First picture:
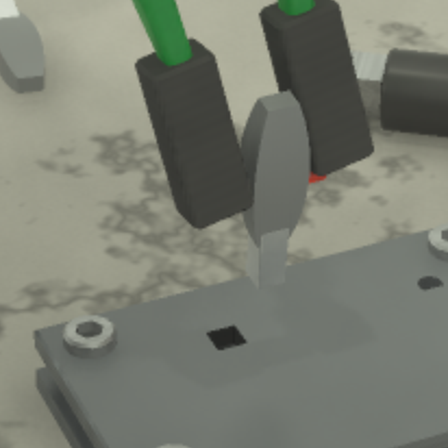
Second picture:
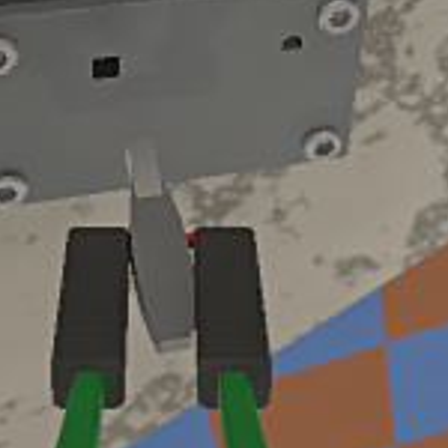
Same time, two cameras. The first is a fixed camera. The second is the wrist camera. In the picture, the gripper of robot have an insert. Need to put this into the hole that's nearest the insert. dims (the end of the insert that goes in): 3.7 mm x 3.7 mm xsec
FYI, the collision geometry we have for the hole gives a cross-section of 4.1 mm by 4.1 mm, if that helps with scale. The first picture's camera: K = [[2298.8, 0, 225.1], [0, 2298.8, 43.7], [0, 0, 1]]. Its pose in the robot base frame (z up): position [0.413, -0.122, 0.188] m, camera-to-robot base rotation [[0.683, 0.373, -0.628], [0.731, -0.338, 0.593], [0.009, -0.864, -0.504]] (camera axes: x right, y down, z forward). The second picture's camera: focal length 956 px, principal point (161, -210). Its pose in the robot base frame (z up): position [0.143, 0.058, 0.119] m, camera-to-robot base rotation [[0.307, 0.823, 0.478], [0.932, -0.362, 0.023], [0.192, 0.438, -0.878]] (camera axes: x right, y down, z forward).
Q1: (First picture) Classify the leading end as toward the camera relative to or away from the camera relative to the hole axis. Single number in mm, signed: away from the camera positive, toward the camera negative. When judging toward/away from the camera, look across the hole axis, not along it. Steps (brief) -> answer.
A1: The first picture: leading end at (265, 277), hole at (226, 337)
The second picture: leading end at (139, 147), hole at (106, 67)
Let g be the gap along the axis, d the offset away from the first picture's camera, and s the offset to the right in the first picture
s ≈ 4.7 mm
In the first picture it looks 7.4 mm out along the axis: 0.79 g + 0.61 d - 0.01 s = 7.4
In the second picture it looks 11.7 mm out along the axis: 0.68 g - 0.61 d + 0.4 s = 11.7
Solving: g = 11.7 mm, d = -3.0 mm
So: -3.0
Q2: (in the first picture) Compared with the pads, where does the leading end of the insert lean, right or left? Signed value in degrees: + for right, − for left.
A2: -10
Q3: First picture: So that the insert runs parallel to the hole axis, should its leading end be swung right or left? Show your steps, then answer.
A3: Leading end at (265, 277)
20 mm back along its center line: (274, 151)
If it were straight, that would be at (268, 140)
The difference has a component of 6.8 px right
At about 8.47 px/mm, that's 6.8 / 8.47 = 0.8 mm
Its back end leans asin(0.8 / 20) = 2° that way, so its leading end points left
So: Right
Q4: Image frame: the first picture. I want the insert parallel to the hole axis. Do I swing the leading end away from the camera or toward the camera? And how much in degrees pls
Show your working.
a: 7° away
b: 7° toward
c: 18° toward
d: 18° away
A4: If it were straight, the insert would be seen about 54° from end-on
It's seen about 47° from end-on
Its back end leans 54 - 47 = 7° toward the camera, so its leading end points away from the camera
So: b
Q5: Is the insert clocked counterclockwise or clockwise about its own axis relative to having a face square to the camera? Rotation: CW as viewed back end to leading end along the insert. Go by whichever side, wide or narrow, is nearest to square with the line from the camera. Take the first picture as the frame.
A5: Counterclockwise
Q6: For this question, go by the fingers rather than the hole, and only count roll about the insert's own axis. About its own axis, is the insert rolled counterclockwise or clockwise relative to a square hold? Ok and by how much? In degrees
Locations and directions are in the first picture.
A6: Hard to tell from this view: somewhere between 13° clockwise and 15° counterclockwise. A closer look or another angle would help.
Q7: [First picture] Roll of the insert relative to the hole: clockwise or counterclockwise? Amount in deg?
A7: Unclear from this view: probably between 16° clockwise and 12° counterclockwise. A closer look or another angle would help.
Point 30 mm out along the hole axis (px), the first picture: (228, 137)
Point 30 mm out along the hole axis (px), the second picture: (140, 236)
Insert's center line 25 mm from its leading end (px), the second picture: (171, 323)
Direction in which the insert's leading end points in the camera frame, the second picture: [-0.18, -0.54, 0.82]
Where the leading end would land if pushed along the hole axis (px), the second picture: (126, 88)
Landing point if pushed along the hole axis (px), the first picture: (263, 353)
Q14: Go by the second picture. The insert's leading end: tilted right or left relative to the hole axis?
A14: Right
